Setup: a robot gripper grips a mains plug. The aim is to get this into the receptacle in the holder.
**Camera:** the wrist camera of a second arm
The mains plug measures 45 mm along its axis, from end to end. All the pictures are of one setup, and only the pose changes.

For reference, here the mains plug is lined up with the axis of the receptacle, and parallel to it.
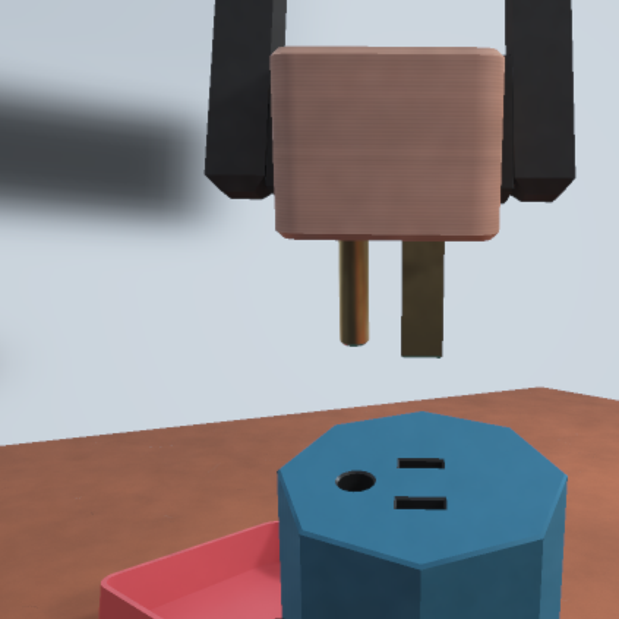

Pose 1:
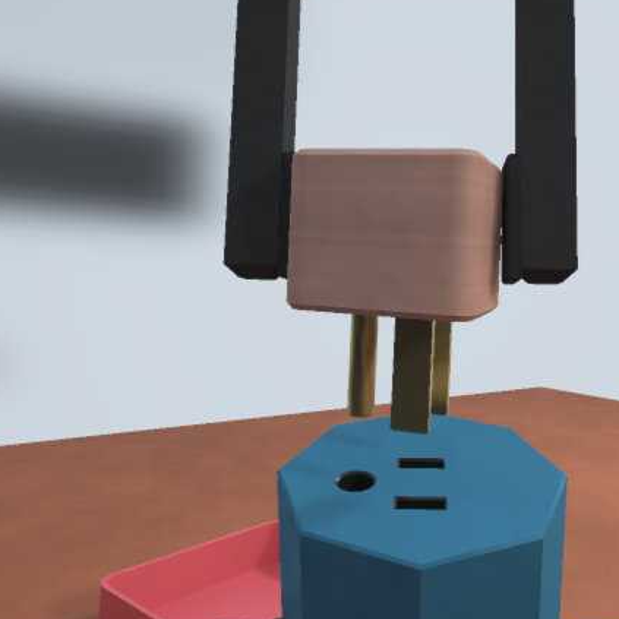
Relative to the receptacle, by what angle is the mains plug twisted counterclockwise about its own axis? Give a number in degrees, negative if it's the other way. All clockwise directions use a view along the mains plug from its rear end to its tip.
-15.8
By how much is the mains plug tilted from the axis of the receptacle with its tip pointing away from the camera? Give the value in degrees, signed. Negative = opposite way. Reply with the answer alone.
-9.9
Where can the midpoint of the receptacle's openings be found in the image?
(390, 481)
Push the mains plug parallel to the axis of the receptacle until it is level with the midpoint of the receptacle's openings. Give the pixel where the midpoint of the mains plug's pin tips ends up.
(392, 469)
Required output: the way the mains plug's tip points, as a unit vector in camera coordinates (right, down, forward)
[-0.05, 1.00, 0.01]

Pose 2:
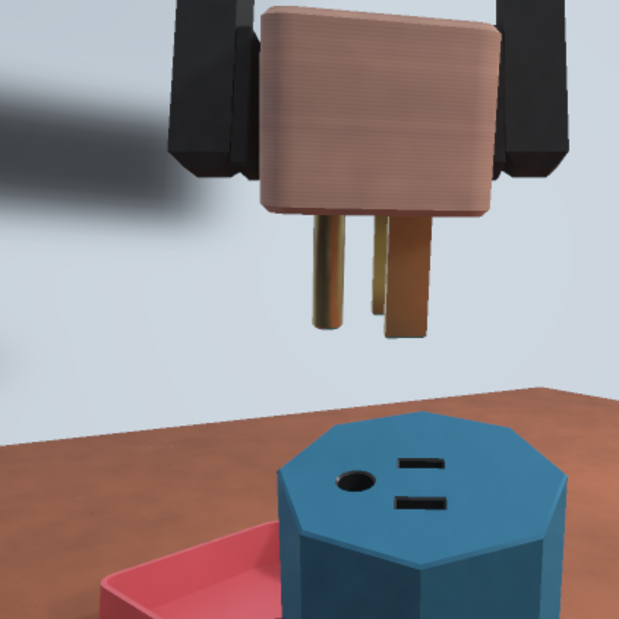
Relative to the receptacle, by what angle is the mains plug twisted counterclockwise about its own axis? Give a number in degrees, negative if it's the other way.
13.1
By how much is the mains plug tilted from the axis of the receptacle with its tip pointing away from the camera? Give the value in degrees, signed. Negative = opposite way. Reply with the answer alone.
-0.3
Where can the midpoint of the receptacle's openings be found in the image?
(390, 481)
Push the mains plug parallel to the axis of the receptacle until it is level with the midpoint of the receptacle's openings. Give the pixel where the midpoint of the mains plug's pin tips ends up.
(366, 489)
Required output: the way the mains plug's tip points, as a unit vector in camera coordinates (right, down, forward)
[-0.04, 0.98, 0.18]

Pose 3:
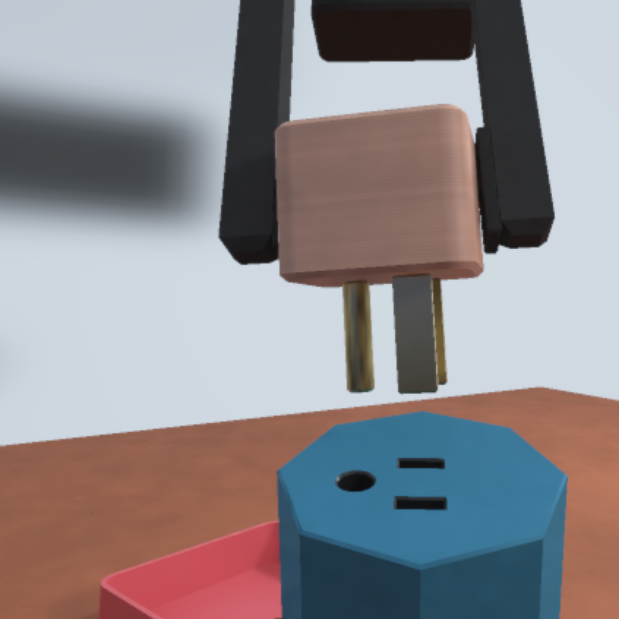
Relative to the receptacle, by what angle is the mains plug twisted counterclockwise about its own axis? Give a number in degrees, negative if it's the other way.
-8.0
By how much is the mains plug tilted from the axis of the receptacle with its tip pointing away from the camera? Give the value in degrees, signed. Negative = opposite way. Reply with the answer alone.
-16.9
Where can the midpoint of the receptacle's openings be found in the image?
(390, 481)
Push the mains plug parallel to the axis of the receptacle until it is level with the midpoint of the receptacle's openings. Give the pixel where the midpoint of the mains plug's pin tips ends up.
(394, 471)
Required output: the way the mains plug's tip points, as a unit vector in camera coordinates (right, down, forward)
[0.06, 0.99, -0.11]

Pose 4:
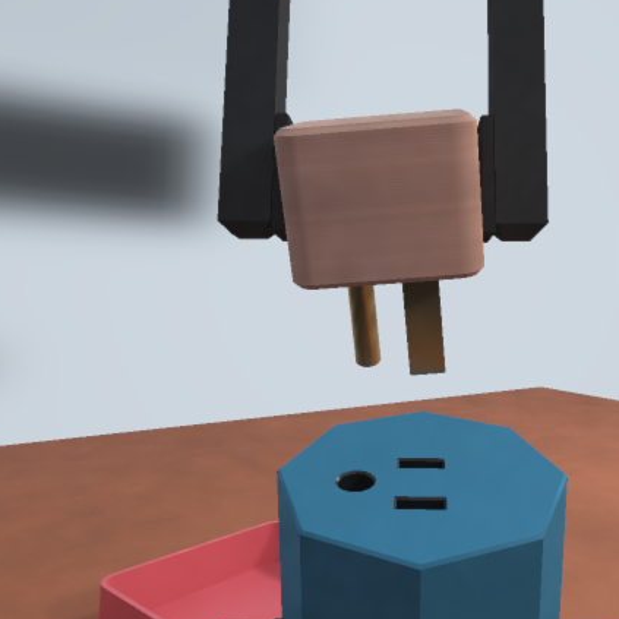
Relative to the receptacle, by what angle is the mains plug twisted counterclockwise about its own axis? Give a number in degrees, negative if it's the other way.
0.8
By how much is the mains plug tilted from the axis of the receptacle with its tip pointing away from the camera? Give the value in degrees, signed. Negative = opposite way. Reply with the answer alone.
3.8
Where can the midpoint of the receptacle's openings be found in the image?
(390, 481)
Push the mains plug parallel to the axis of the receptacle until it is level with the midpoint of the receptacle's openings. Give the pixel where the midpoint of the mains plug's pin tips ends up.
(399, 440)
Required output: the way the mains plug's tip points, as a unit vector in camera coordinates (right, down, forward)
[0.08, 0.96, 0.25]

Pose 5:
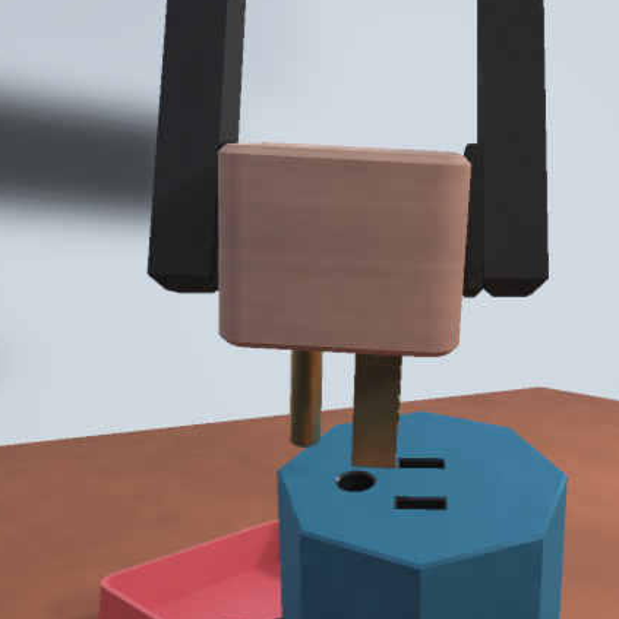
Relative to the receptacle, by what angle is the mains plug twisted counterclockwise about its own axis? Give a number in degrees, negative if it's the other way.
0.2
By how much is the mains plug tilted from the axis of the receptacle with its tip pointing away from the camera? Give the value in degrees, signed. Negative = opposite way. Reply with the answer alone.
0.0
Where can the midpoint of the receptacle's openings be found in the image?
(390, 481)
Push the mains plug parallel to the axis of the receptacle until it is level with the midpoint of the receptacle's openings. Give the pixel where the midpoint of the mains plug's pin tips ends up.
(344, 510)
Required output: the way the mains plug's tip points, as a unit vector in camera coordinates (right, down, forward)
[-0.05, 0.98, 0.18]

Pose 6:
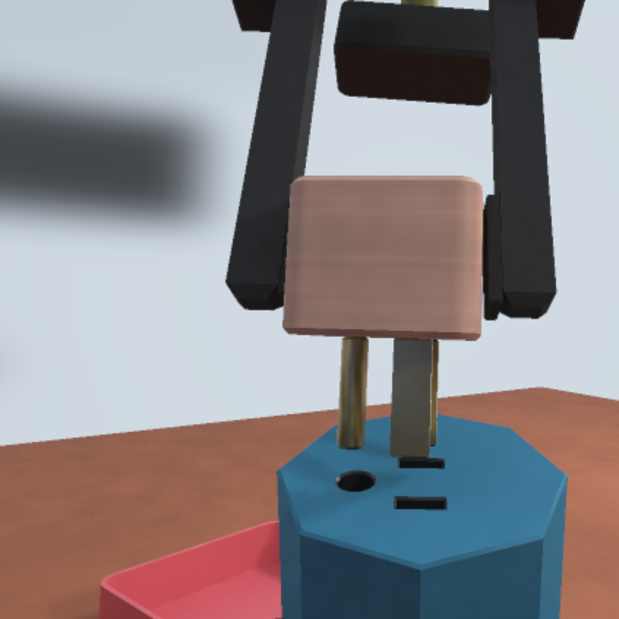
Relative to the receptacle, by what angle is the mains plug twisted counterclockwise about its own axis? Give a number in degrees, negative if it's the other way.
-6.1
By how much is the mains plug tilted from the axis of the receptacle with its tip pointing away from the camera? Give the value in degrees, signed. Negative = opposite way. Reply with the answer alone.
-18.3
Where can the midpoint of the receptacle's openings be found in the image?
(390, 481)
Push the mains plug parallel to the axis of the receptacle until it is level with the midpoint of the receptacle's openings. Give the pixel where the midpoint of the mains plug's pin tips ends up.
(384, 476)
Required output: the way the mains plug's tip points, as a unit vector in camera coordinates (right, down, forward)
[-0.03, 0.99, -0.14]
